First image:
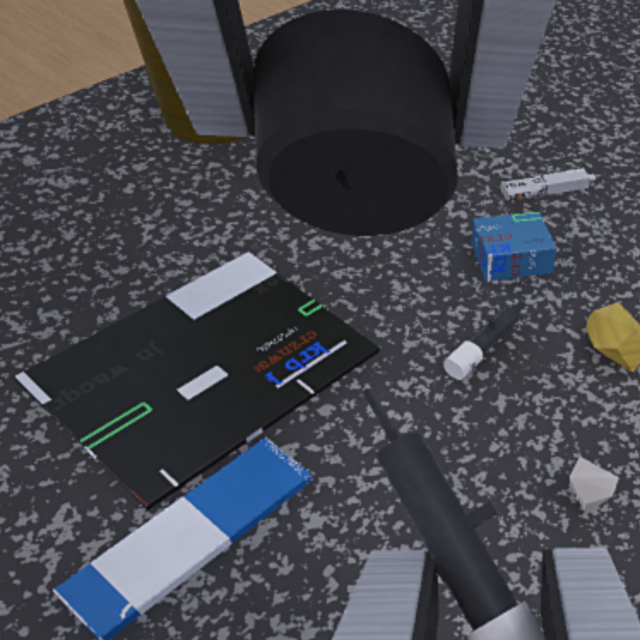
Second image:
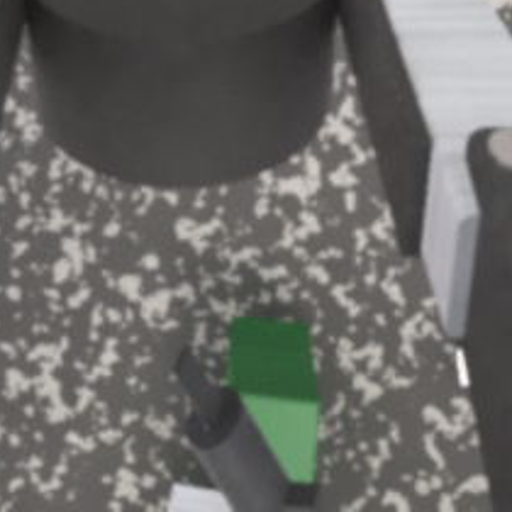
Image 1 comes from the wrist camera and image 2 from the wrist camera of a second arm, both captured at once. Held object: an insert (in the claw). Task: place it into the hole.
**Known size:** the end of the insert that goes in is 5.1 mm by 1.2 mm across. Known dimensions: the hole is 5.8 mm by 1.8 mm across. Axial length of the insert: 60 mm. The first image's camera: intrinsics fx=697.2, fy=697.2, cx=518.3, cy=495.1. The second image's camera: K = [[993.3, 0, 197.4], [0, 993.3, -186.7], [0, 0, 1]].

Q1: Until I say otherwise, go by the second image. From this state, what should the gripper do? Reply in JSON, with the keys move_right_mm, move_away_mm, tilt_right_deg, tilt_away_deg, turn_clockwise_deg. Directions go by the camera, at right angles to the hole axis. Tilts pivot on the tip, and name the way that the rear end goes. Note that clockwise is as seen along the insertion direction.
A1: {"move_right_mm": -2.3, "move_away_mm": 2.0, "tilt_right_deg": -24, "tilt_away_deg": 5, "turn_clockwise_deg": 7}

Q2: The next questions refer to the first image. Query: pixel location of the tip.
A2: [368, 392]

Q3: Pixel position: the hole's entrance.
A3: [342, 180]

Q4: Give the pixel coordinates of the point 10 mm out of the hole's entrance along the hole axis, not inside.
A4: [345, 229]

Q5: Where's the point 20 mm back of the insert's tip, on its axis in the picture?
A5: [424, 490]

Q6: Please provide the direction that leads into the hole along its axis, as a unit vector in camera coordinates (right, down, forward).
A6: [-0.09, -0.98, 0.17]

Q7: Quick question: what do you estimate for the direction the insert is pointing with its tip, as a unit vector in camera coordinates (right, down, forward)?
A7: [-0.50, -0.85, 0.13]

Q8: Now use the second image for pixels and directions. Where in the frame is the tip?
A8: [179, 361]

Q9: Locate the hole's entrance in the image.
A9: [156, 106]

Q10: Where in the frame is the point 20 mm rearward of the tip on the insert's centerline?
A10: [239, 458]

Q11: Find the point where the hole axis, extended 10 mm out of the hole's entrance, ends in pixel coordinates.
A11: [158, 170]

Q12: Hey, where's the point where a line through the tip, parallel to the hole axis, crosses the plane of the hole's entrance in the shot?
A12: [175, 116]

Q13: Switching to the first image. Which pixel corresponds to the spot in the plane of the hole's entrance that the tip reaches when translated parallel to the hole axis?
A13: [355, 174]
